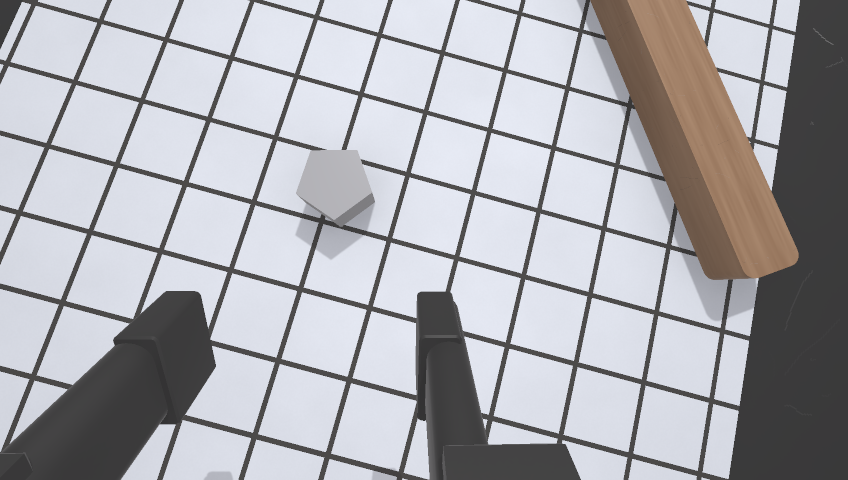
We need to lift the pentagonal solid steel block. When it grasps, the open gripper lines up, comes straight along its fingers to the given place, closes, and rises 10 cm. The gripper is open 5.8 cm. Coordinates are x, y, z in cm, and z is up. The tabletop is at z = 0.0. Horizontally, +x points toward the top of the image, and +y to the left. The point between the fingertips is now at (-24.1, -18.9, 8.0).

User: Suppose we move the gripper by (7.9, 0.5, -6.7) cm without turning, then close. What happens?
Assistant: It's held firmly, and lifts cleanly.
